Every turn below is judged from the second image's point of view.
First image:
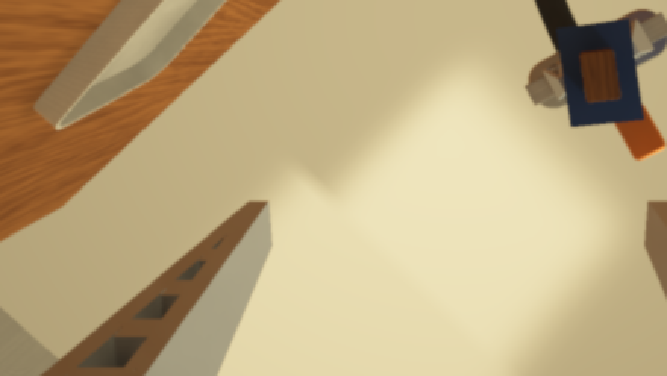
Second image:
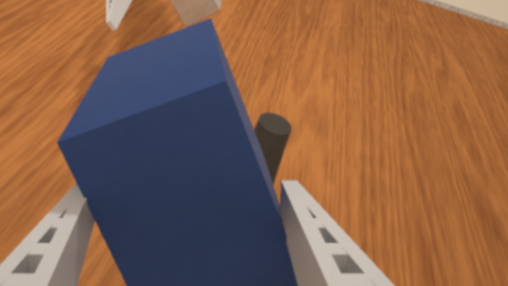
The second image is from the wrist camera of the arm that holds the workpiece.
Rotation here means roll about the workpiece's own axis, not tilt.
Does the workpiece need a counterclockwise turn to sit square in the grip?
no

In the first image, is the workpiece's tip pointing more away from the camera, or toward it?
toward
